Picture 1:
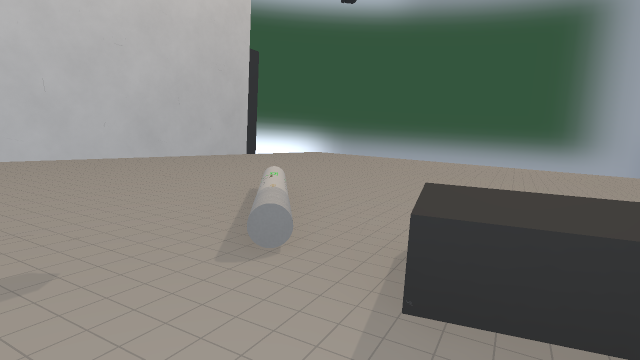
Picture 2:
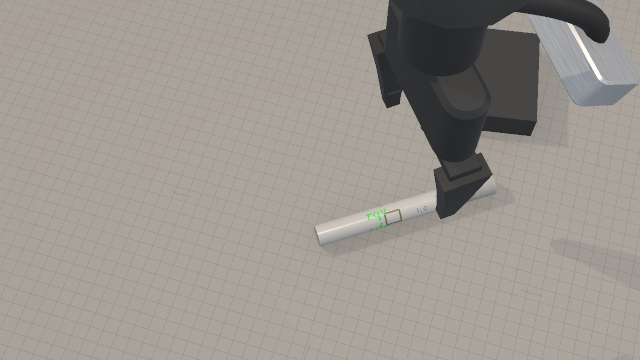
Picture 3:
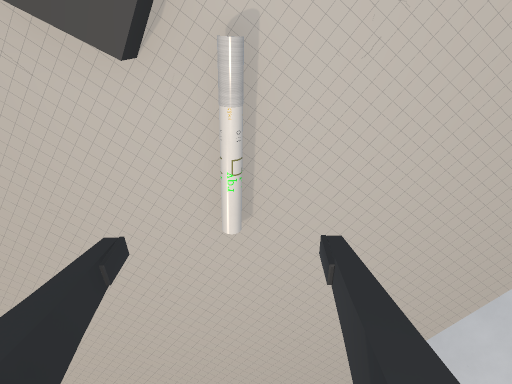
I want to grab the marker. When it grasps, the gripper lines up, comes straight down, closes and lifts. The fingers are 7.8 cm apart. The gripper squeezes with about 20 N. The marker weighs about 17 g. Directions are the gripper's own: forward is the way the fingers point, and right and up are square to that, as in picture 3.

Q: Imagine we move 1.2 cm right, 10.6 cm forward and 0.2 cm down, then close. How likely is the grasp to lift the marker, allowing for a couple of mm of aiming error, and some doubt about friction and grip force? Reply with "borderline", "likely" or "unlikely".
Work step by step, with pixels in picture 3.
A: Open fingertips: [203, 154] and [310, 152]
Their height above the table: 0.6 cm
Way in: clear.
The fingers overlap it by 1.0 cm from their tips.
Width at the pads: 1.6 cm
Once gripped, the pads press on it about 5° from head-on.
Weight: about 17 g
Center of mass: [231, 147], 0.6 cm horizontally from the middle of where it's gripped
The pads can hold that.
Answer: likely

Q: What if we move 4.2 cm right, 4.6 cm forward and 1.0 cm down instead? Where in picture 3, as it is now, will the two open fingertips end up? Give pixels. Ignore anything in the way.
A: [239, 205] and [380, 204]

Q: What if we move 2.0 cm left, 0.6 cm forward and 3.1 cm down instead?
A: [107, 287] and [269, 287]
